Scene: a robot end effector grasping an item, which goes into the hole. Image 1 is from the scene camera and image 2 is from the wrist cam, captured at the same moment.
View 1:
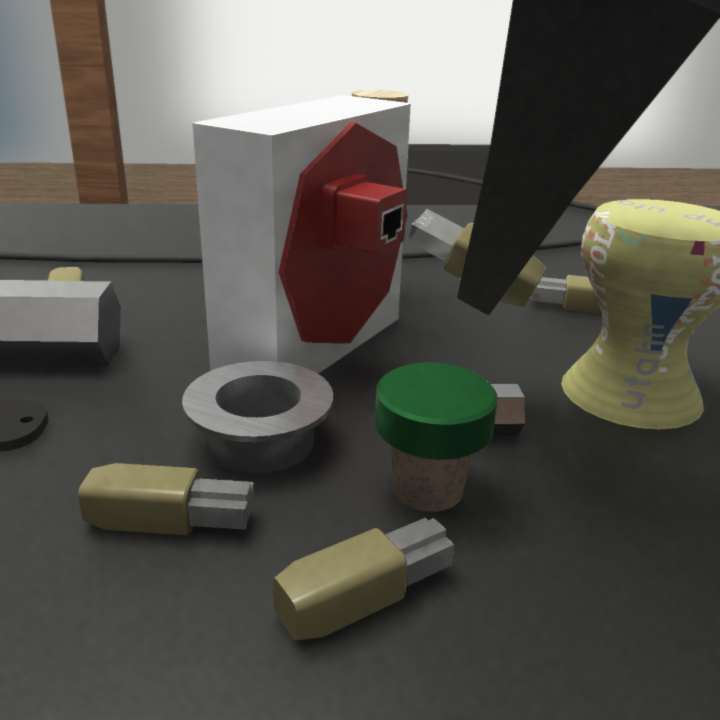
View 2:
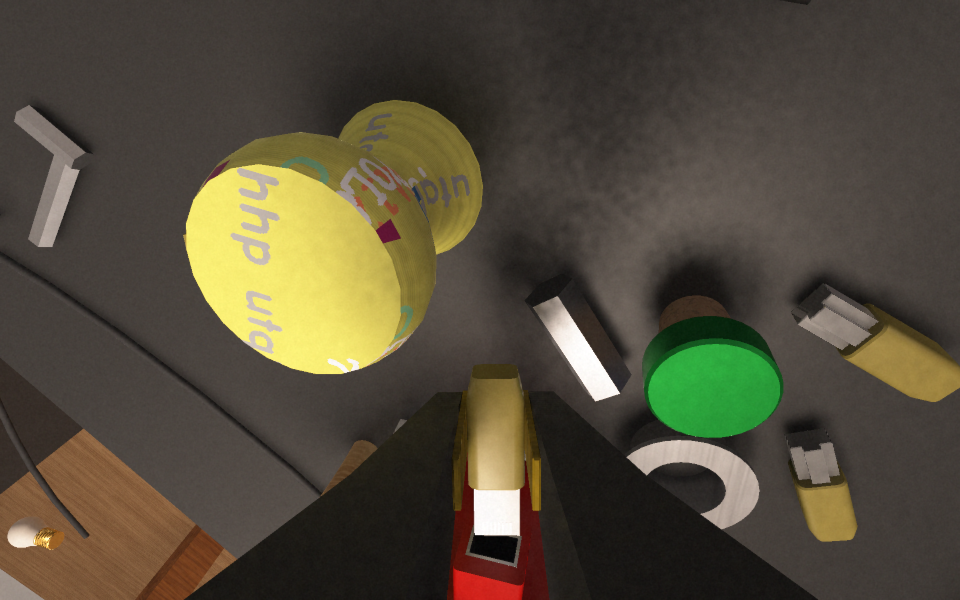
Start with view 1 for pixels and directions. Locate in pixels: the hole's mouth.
(392, 221)
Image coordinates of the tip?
(416, 224)
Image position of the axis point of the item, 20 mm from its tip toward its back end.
(470, 252)
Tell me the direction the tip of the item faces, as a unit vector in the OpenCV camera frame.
[-0.85, -0.50, 0.19]
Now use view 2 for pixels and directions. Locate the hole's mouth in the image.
(494, 545)
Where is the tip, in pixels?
(497, 527)
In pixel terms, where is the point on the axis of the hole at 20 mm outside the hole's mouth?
(497, 498)
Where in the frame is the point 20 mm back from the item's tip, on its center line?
(496, 458)
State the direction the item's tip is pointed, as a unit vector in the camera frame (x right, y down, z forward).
[0.02, 0.98, 0.18]
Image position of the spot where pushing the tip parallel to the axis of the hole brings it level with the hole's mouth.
(495, 548)
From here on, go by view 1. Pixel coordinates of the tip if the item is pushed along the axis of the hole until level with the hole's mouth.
(391, 219)
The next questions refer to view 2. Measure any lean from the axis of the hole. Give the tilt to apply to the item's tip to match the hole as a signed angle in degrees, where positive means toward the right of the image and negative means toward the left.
-4.3°
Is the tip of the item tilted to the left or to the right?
The tip is tilted to the right.
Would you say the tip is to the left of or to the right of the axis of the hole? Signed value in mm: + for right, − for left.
0.5
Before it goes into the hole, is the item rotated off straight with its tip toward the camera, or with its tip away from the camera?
It's rotated with its tip toward the camera.
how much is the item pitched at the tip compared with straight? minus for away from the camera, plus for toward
+20.1°
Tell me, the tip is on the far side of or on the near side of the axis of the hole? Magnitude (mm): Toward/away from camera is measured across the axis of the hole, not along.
1.0 mm to the near side
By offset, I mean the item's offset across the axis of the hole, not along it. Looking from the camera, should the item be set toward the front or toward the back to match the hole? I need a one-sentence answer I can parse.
It should be set toward the back.
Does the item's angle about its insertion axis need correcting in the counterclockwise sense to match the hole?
No.
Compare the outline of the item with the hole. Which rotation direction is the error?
Counterclockwise
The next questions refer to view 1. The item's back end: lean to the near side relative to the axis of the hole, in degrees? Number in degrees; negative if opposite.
-13.1
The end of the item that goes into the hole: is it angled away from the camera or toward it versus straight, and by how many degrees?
Toward the camera, 13.1°
